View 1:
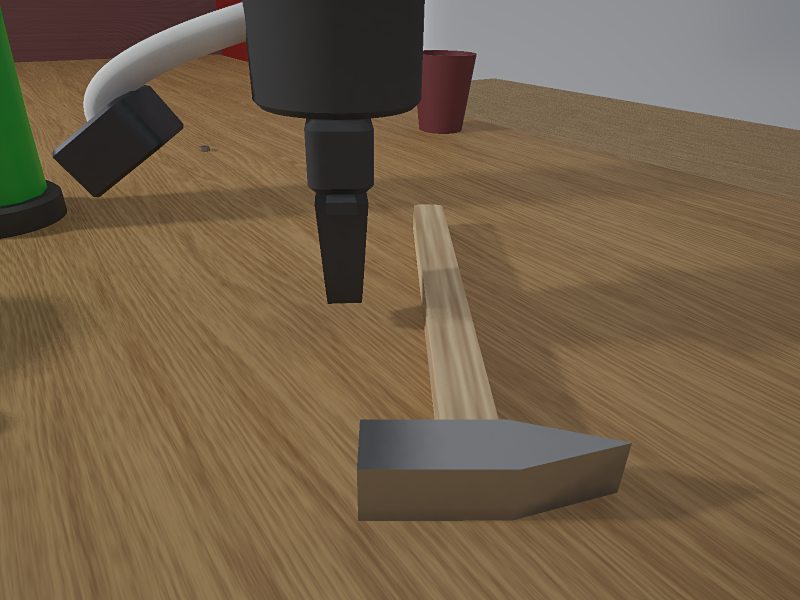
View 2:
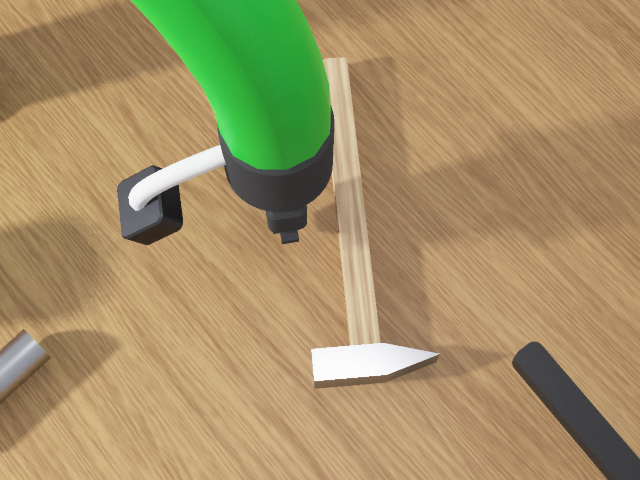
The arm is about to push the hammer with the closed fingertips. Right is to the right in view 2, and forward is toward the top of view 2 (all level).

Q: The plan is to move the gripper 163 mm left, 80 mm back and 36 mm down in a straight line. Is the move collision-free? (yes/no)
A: no
